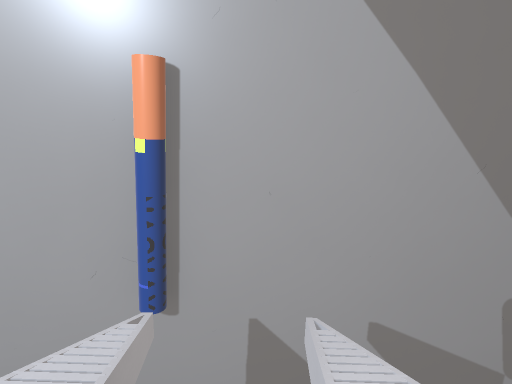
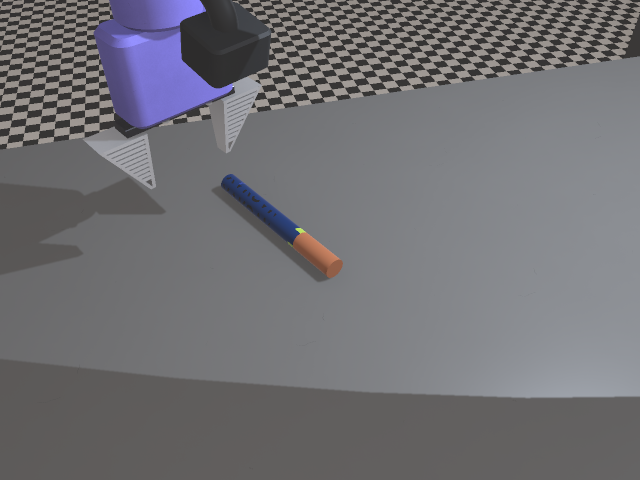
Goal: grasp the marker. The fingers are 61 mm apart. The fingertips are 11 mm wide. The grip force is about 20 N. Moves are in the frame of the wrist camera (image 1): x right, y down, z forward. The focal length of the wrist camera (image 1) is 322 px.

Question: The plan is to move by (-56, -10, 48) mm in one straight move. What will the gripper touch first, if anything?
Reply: Nothing

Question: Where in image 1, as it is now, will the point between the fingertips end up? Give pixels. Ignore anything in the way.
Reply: (134, 272)

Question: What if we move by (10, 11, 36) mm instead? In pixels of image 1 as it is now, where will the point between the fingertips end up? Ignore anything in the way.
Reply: (255, 319)

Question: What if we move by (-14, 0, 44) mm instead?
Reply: (209, 293)
